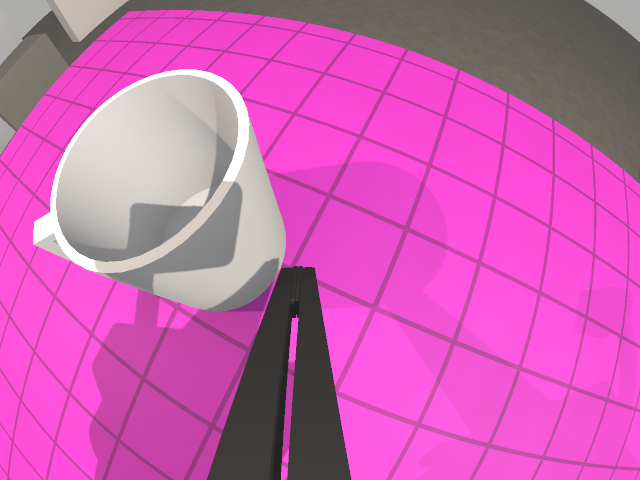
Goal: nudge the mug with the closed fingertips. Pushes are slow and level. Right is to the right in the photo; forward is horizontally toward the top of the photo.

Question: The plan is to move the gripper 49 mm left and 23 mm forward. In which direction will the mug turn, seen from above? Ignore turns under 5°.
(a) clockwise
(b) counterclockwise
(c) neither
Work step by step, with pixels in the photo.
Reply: The push goes from (298, 274) to (192, 224).
In the photo, it goes mostly left.
The center of mass is at (182, 220). Projected to the push's height, it's at (174, 212).
The push's line passes through the center of mass.
Pushing left, through the center of mass, slides it with almost no turn.
Answer: c

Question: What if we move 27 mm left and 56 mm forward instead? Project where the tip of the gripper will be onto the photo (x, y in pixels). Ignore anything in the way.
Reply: (245, 159)

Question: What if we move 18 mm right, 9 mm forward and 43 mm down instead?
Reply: (339, 275)

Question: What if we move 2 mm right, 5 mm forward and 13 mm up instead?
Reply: (301, 254)

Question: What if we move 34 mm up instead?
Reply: (289, 250)

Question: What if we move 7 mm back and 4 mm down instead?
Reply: (299, 292)

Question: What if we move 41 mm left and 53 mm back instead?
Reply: (197, 398)

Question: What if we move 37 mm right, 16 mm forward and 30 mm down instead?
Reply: (376, 255)
